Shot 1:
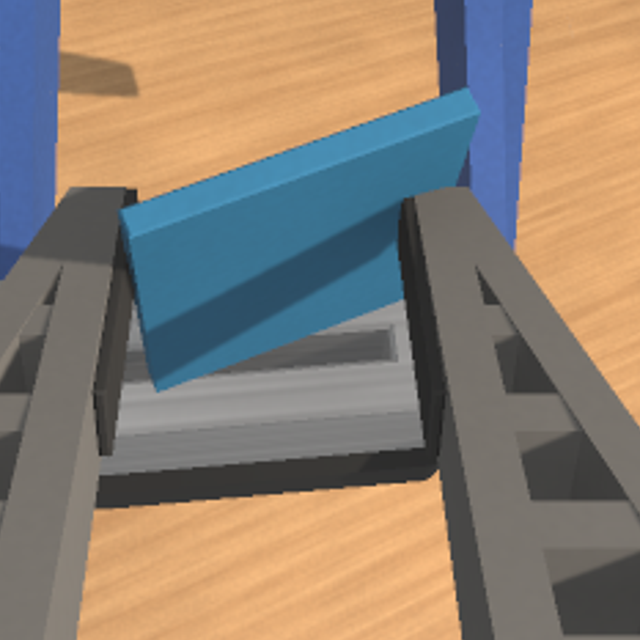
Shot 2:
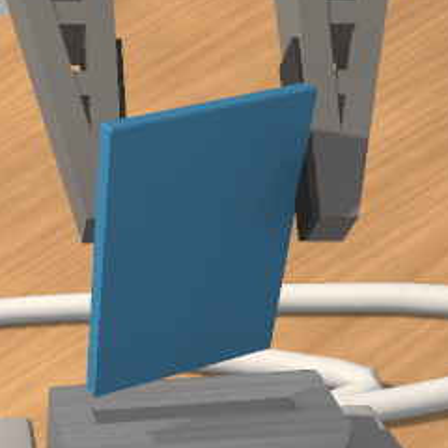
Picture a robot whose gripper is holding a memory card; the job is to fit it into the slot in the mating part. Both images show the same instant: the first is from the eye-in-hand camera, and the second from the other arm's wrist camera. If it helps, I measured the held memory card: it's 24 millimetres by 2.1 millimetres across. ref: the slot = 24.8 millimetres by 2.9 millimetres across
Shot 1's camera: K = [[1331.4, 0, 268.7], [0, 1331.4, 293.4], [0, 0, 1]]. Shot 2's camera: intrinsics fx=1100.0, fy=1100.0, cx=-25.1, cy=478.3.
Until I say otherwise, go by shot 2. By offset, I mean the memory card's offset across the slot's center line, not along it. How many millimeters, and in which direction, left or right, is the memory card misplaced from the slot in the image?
2.6 mm, left
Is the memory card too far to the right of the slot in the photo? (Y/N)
N
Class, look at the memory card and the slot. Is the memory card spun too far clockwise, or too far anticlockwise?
anticlockwise
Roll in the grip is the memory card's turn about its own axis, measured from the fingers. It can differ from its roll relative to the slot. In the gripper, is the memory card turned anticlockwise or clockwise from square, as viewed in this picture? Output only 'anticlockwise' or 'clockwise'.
anticlockwise
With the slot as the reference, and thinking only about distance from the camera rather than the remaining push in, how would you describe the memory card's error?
Closer to the camera than the target
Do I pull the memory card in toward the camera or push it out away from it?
Push it out away from the camera, 0.7 mm.
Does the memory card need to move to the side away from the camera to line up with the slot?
Yes
